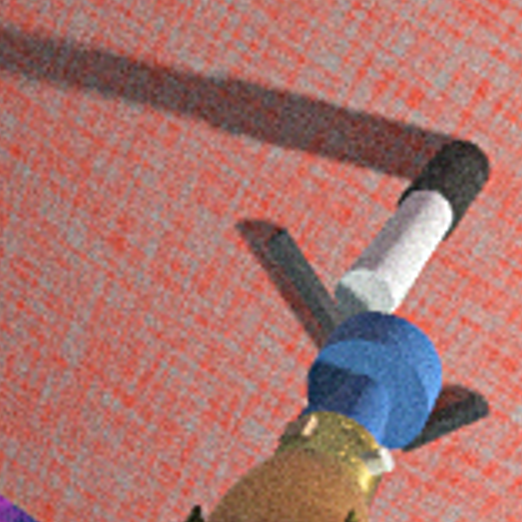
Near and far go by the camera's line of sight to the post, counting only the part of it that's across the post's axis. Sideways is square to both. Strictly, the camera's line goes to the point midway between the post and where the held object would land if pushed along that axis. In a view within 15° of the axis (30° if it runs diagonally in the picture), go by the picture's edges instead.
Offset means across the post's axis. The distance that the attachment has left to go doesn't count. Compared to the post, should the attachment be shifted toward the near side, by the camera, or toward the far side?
Toward the near side, 6.2 mm.
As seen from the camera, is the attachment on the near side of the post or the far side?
far
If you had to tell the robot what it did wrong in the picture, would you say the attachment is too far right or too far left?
I'd say it's too far right.
